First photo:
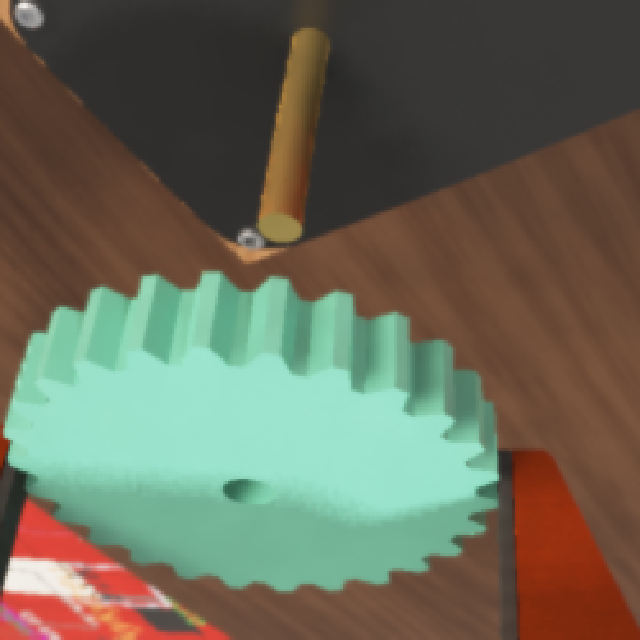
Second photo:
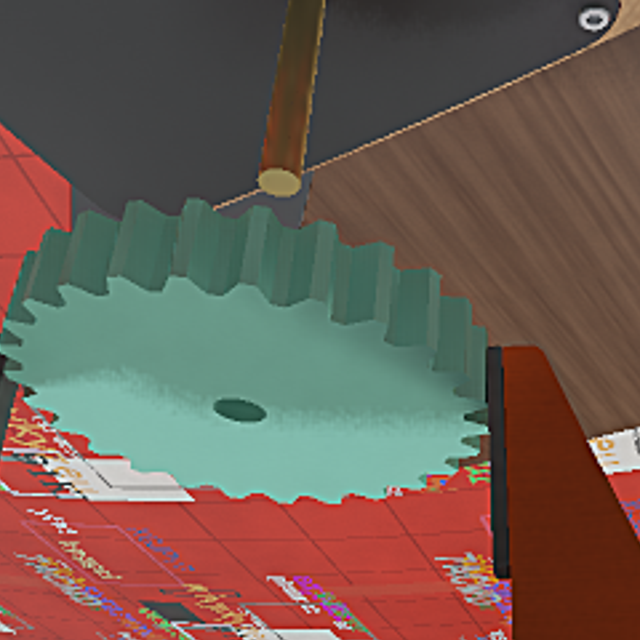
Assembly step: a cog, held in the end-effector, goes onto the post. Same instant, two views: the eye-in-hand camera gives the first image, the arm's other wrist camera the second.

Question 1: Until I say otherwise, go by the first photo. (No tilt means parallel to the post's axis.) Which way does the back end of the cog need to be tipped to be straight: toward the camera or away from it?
The back end needs to be tipped away from the camera.

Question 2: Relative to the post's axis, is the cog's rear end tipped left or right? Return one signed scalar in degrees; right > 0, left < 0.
1

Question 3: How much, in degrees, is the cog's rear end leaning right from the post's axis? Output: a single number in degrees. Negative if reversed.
1

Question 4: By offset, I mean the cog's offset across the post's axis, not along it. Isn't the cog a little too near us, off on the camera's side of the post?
No

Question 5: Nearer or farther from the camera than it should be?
farther
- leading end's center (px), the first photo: (255, 423)
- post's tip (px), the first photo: (279, 227)
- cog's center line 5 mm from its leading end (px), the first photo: (251, 465)
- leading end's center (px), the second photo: (250, 341)
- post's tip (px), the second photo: (279, 183)
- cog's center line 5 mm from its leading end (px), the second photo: (243, 383)
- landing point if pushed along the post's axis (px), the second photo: (275, 165)
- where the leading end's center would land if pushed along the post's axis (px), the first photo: (281, 246)
